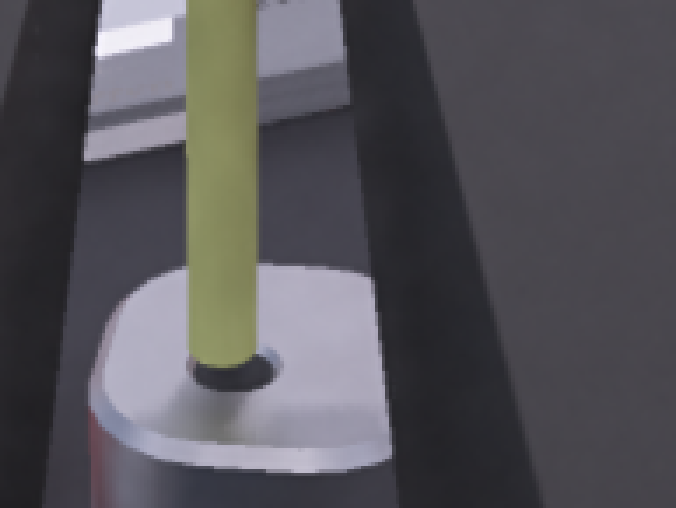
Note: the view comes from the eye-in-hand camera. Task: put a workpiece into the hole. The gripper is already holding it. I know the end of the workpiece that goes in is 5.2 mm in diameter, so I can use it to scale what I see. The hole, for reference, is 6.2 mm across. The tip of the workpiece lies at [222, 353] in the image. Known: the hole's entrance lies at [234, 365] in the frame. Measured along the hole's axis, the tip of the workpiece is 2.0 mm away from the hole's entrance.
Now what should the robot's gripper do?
Tilt the workpiece's tail end 2° nearer to the camera, pivoting on its tip. Move the workpiece 0.9 mm to the right and 1.6 mm further from the camera. Then guide it straight in.
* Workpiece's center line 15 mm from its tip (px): [222, 167]
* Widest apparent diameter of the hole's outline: 82 px
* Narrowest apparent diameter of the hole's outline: 46 px
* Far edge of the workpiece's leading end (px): [222, 338]
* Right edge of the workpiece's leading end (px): [250, 353]
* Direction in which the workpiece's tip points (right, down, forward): [0.00, 0.97, 0.22]
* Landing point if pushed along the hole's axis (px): [222, 377]
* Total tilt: 2°
